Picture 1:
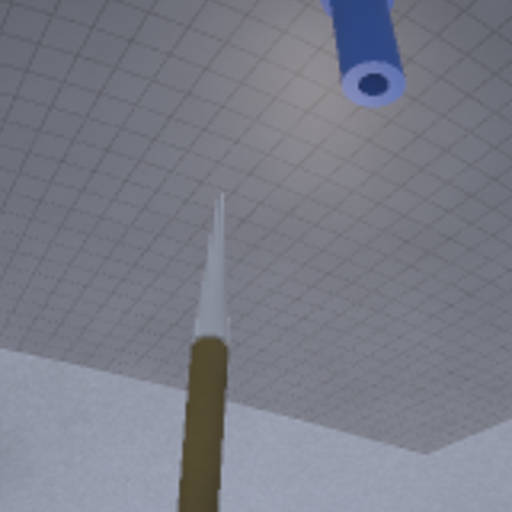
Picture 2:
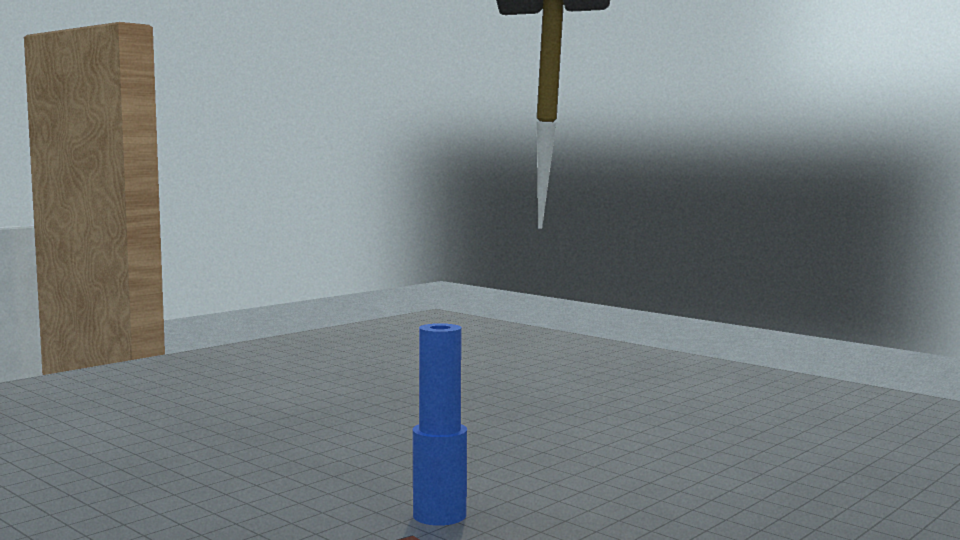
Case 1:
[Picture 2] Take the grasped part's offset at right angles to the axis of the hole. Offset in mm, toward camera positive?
5.8 mm
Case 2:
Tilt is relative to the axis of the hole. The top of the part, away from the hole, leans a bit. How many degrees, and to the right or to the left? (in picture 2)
2.3° to the right
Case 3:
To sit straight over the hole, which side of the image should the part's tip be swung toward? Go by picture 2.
Right
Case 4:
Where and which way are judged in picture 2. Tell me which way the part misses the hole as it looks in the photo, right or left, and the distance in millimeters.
Right, 29.8 millimeters
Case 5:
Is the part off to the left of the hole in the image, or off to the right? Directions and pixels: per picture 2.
It's off to the right.
